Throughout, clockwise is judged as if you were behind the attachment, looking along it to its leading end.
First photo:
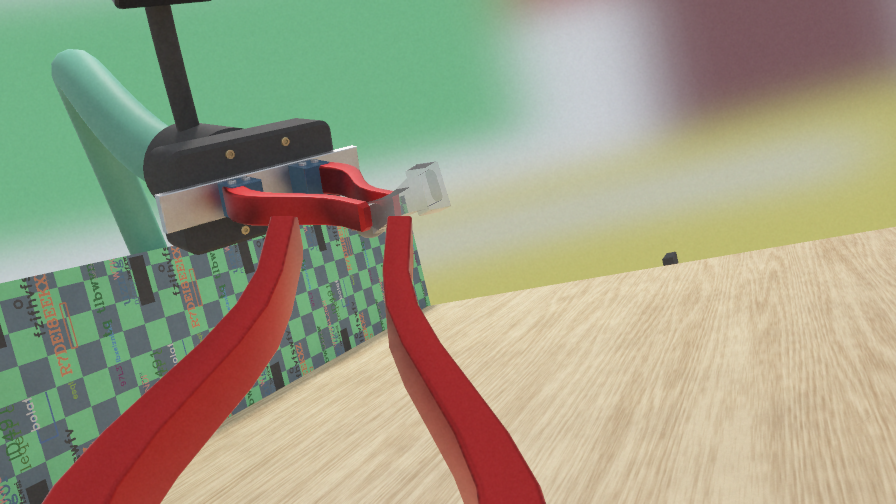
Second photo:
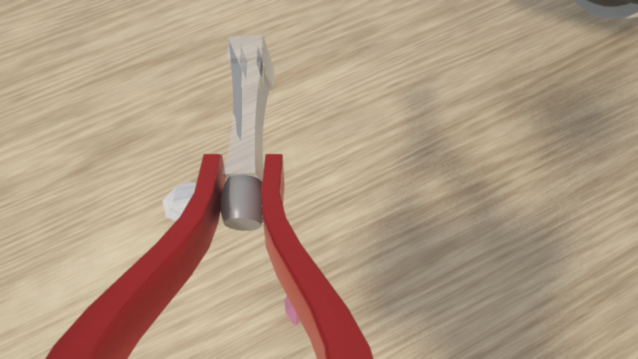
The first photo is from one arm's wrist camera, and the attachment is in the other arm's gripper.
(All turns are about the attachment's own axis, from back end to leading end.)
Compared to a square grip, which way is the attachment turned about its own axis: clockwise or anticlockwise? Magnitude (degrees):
Anticlockwise, 6.4 degrees
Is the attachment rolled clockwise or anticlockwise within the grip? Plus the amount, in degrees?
Anticlockwise, 6.4 degrees
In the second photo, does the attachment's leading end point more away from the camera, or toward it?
Away
